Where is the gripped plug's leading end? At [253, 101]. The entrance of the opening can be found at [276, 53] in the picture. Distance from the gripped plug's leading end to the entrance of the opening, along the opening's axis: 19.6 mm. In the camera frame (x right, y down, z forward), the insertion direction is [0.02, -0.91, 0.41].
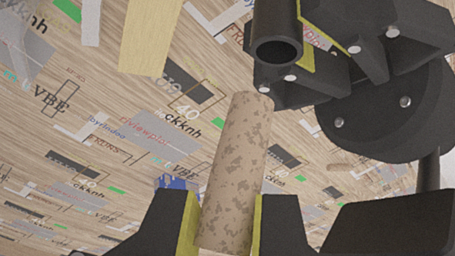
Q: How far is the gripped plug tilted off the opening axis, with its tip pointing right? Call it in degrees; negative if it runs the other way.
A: 8.5
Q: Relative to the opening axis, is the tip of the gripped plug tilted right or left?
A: Right
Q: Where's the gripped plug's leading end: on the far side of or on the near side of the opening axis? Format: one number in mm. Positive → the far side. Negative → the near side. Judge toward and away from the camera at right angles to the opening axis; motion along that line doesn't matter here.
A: -6
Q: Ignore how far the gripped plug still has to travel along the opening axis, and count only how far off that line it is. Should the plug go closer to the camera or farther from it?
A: Farther
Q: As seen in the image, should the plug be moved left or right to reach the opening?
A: Right
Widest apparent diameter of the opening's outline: 42 px
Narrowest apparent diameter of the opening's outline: 24 px
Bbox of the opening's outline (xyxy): [255, 40, 297, 64]
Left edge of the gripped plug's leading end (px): [232, 97]
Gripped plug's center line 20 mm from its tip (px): [236, 175]
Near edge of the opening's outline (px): [277, 40]
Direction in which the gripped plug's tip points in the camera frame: [0.17, -0.90, 0.41]
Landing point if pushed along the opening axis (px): [257, 41]
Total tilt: 8.5°
